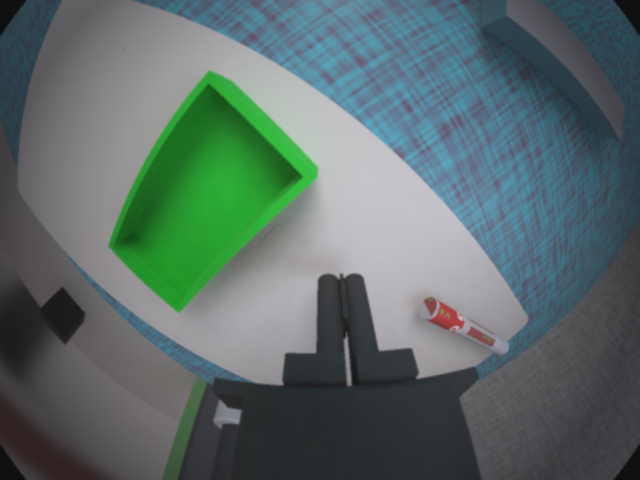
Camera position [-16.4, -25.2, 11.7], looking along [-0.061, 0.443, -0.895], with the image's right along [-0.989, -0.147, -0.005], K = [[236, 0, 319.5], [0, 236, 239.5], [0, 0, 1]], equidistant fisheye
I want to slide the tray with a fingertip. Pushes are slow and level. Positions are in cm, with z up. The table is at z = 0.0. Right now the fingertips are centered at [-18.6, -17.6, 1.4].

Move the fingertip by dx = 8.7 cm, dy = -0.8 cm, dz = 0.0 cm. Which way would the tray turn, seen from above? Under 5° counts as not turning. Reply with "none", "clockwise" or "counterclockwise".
clockwise
